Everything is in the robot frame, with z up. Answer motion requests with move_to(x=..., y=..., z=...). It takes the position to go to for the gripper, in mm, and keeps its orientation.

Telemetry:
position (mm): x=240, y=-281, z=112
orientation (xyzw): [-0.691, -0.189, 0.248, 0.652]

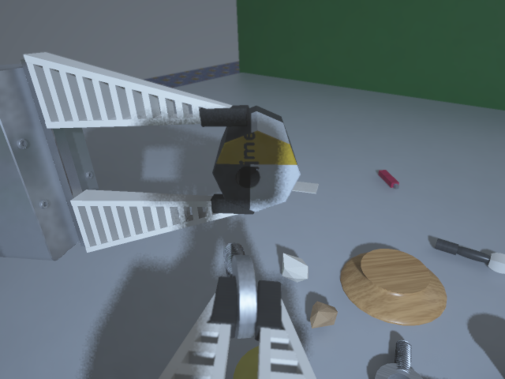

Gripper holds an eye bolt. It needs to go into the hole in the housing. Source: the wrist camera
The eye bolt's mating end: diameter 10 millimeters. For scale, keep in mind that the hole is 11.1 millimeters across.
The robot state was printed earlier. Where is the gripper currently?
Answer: x=240, y=-281, z=112
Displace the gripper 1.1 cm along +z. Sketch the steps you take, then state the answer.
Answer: Now at x=240, y=-281, z=112
Move by x=0, y=0, z=11
x: 240 + 0 = 240
y: -281 + 0 = -281
z: 112 + 11 = 123
Answer: move_to(x=240, y=-281, z=123)
